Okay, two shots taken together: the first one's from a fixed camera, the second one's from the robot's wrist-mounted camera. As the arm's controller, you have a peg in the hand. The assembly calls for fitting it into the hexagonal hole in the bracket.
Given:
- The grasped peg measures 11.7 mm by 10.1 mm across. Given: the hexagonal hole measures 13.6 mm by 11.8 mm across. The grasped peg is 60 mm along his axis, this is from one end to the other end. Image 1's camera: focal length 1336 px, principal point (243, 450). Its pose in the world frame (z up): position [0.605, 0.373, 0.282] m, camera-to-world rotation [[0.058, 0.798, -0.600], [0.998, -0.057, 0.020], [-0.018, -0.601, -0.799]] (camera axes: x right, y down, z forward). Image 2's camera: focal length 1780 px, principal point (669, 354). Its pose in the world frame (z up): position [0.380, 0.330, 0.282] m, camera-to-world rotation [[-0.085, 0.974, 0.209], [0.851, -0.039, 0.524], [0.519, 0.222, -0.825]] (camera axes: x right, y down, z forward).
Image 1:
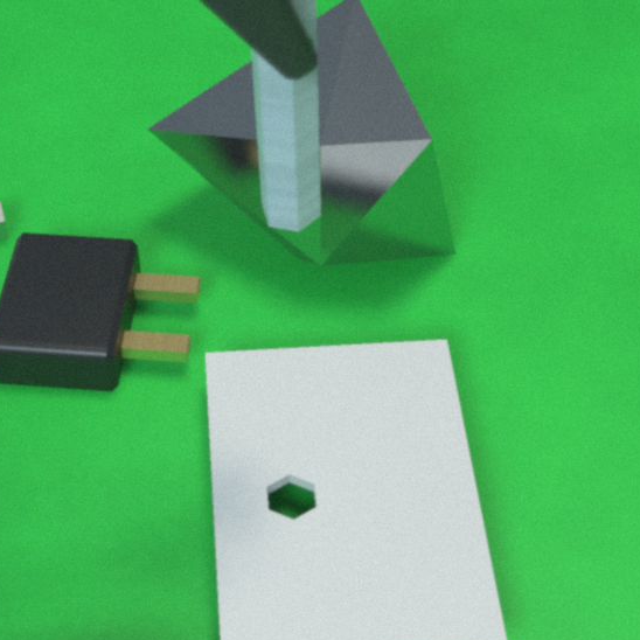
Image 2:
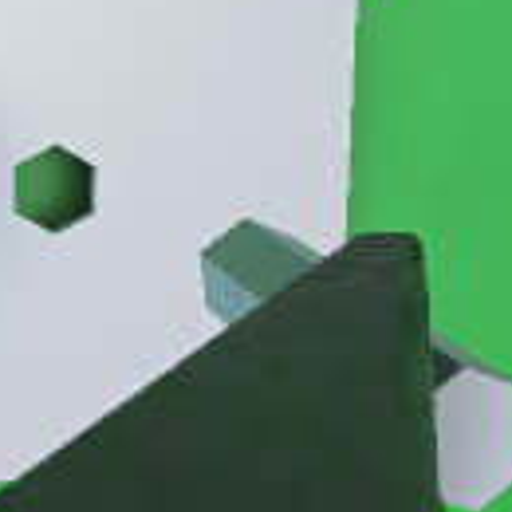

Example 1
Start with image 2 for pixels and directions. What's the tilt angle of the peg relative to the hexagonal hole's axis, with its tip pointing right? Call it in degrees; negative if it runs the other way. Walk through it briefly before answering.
Tip at (251, 271)
50 mm back along its center line: (424, 404)
If it were straight, that would be at (452, 385)
The difference has a component of 28.3 px left
At about 11.55 px/mm, that's 28.3 / 11.55 = 2.5 mm
Its tail end leans asin(2.5 / 50) = 3° that way, so its tip points right
Final answer: 3

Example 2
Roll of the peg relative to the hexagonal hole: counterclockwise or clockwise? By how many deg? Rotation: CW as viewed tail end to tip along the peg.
9 degrees counterclockwise

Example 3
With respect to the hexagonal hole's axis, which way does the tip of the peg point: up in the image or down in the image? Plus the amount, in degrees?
1 degree up

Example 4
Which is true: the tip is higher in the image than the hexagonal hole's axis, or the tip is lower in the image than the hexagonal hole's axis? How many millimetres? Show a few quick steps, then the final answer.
Tip at (251, 271), hexagonal hole at (56, 189)
Gap along the axis ≈ 89.5 mm
Pushed straight in, it lands at (51, 158)
Its miss has a component of 31.1 px up in the image
Scale that way ≈ 6.83 px/mm
Offset = 31.1 / 6.83 = 4.6 mm
Final answer: 4.6 mm higher
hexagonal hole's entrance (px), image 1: (291, 496)
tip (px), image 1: (291, 210)
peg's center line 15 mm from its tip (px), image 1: (288, 151)
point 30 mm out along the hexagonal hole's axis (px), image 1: (293, 420)
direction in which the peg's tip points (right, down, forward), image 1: [0.06, 0.57, 0.82]
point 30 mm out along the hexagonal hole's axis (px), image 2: (109, 222)
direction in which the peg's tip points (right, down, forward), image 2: [-0.48, -0.25, 0.84]
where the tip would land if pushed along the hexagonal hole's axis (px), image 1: (287, 481)
